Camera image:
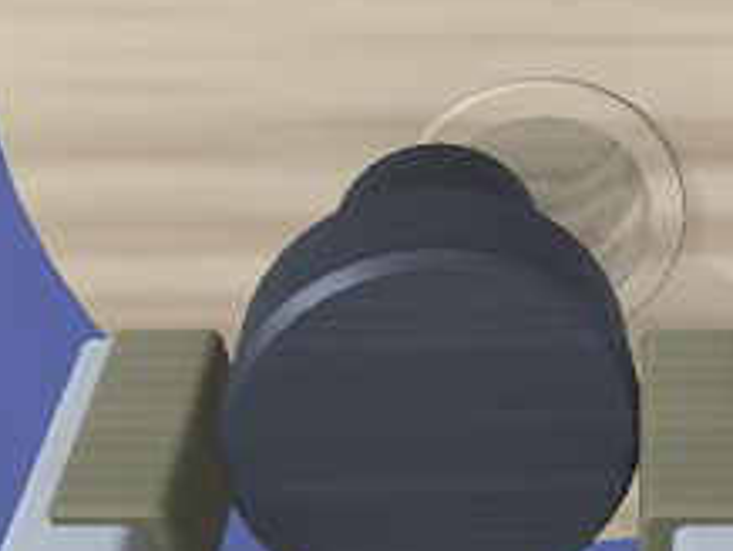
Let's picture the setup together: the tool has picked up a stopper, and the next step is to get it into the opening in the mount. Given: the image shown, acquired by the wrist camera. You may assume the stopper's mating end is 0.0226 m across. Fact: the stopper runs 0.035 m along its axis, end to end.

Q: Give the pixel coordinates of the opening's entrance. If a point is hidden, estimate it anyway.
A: (541, 221)
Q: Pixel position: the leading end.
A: (438, 238)
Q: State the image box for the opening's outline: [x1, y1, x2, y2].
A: [427, 117, 652, 320]
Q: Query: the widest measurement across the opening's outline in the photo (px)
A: 227 px
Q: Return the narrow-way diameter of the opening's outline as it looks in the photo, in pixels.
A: 202 px
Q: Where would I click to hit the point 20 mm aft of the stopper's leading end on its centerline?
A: (436, 343)
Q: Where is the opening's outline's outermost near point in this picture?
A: (536, 116)
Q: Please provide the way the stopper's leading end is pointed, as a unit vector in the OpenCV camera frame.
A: [-0.14, -0.35, 0.93]
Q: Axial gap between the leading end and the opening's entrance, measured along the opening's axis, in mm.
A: 7 mm
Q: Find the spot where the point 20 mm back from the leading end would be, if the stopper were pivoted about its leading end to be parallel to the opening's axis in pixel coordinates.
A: (435, 343)
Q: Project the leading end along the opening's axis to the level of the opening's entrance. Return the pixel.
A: (438, 209)
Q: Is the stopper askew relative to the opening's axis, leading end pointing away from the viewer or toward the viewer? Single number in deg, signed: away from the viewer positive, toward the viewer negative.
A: 0
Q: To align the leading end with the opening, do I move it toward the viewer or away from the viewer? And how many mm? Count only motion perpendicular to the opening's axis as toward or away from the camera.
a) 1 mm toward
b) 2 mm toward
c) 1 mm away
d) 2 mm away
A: d
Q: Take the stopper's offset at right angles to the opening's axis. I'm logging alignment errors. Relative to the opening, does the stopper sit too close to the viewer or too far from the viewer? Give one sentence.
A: It sits too close to the viewer.
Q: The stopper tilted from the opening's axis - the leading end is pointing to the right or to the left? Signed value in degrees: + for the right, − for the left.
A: 0
